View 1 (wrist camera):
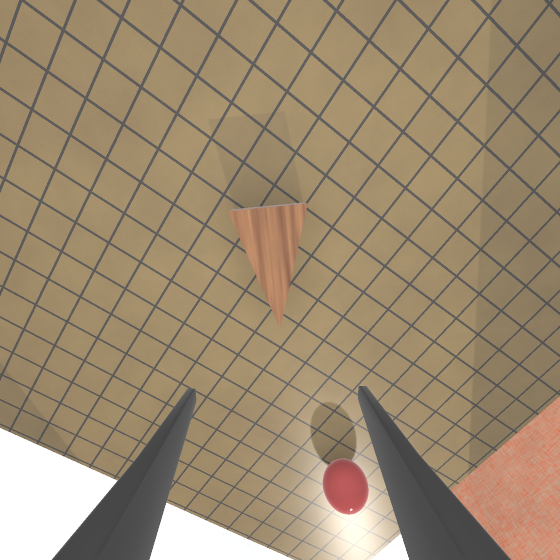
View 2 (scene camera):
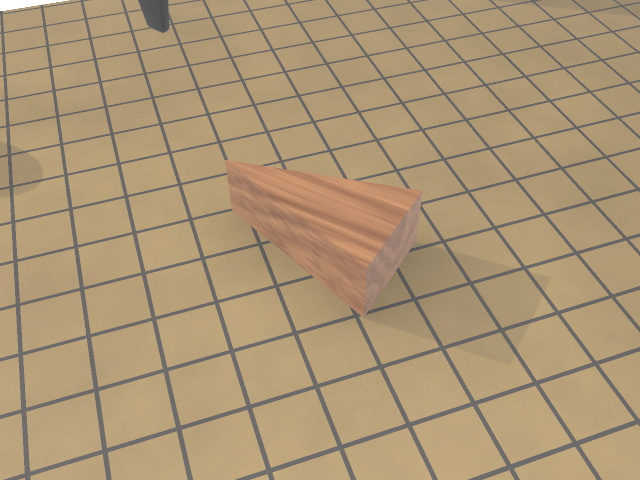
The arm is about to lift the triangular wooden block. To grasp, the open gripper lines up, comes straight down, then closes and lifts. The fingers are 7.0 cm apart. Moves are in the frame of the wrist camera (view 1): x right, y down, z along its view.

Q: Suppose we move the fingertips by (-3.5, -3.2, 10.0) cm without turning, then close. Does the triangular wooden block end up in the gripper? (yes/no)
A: no

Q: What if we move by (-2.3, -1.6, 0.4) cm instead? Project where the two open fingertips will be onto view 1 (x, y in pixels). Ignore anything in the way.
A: (146, 354) and (304, 352)

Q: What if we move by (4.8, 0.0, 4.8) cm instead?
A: (299, 361) and (415, 360)

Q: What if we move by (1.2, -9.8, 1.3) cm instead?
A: (230, 178) and (376, 177)
